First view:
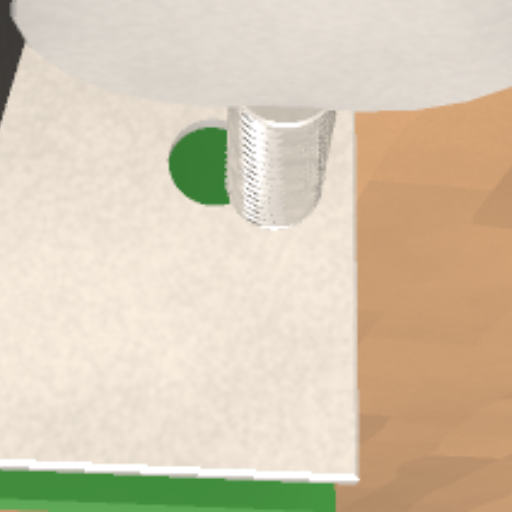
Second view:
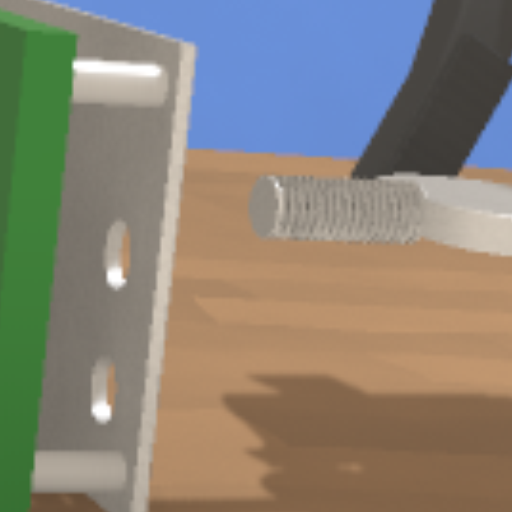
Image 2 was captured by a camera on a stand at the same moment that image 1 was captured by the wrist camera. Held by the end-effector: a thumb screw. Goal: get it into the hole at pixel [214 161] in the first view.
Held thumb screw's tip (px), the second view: (263,206)
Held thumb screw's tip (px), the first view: (274,185)
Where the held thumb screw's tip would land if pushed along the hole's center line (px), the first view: (255,241)
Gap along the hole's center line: 14.4 mm
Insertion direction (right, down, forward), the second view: [-0.95, -0.05, -0.31]
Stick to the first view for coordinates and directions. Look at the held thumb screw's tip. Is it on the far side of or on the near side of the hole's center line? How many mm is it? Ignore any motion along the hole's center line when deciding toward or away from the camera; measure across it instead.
Near side, 6.2 mm
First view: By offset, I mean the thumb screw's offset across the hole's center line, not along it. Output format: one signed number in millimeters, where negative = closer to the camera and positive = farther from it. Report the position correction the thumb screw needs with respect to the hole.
6.2
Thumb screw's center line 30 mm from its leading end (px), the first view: (291,12)
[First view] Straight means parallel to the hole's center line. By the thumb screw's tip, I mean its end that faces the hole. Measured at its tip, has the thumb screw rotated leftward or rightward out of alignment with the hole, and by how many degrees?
Rightward, 4.8°
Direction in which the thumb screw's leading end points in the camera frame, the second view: [-0.92, -0.03, -0.39]
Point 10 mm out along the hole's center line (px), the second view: (210,258)
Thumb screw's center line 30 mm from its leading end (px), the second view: (475,215)
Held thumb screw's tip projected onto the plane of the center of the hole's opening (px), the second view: (151,200)
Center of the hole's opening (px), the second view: (133,255)
